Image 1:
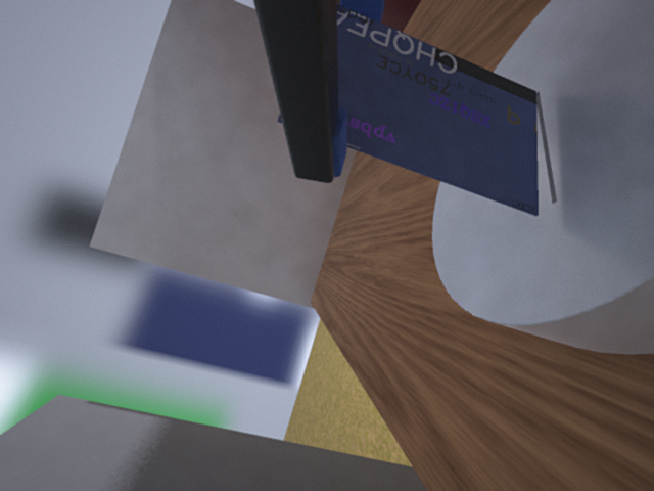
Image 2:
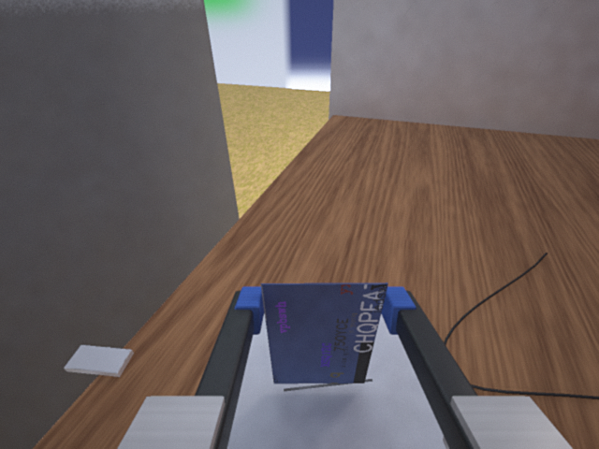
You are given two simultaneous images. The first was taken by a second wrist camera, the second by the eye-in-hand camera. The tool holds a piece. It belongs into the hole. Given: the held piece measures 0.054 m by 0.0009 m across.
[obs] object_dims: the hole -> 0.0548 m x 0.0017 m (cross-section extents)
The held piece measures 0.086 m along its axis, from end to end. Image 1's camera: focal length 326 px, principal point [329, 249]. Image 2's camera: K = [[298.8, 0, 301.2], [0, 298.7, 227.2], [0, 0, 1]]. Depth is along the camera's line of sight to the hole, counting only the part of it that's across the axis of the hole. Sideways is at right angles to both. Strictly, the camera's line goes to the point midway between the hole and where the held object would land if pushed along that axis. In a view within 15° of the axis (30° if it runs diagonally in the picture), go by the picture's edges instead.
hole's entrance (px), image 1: [545, 141]
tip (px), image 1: [536, 148]
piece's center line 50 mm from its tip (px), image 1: [407, 96]
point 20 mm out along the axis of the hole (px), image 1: [497, 122]
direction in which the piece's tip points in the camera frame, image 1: [0.94, 0.29, 0.16]
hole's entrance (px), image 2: [328, 385]
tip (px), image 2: [319, 383]
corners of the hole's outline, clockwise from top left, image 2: [284, 388], [371, 378], [371, 381], [284, 391]
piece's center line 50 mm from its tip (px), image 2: [321, 333]
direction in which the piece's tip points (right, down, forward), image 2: [0.01, 0.80, 0.60]
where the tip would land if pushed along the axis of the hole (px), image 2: [318, 386]
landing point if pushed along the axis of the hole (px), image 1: [547, 153]
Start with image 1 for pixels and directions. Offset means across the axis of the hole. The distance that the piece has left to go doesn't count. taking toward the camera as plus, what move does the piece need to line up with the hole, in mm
-5.2 mm
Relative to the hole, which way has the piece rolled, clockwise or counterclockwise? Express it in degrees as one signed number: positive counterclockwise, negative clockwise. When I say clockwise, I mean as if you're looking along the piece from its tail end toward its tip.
-6
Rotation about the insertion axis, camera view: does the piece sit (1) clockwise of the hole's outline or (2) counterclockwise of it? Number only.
1
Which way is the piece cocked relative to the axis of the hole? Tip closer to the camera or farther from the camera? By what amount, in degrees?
0°
